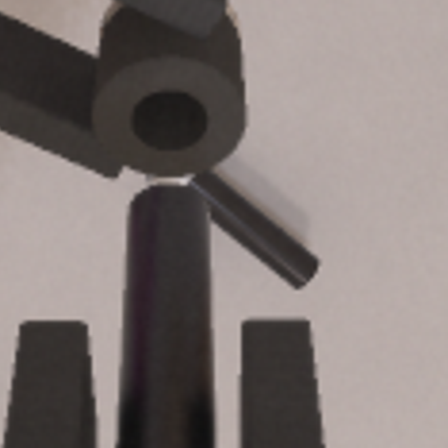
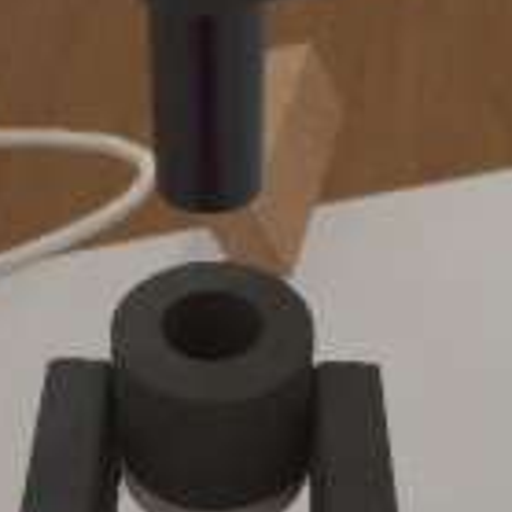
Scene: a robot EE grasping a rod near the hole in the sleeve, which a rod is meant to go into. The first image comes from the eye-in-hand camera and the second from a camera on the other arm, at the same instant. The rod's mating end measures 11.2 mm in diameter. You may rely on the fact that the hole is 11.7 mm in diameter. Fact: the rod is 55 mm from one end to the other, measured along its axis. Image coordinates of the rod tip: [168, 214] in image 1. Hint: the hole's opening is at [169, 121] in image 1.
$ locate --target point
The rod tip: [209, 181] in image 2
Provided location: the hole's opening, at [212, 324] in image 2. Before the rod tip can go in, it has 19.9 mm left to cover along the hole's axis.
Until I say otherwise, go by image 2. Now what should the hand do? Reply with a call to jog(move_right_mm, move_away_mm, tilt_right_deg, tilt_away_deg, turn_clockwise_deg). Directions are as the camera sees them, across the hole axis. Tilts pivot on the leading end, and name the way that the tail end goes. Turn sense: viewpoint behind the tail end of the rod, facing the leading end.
jog(0.0, 0.0, 0, 0, 0)
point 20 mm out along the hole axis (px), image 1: [168, 214]
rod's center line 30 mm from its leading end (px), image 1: [166, 396]
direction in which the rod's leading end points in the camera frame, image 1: [0.01, -0.60, 0.80]
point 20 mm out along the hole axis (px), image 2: [209, 180]
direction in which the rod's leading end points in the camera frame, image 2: [0.02, 0.84, 0.55]
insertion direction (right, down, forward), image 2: [0.02, 0.84, 0.55]
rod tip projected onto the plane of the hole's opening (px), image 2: [212, 324]
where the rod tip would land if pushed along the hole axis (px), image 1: [169, 121]
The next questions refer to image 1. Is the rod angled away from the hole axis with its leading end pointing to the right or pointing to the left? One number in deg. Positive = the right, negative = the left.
0
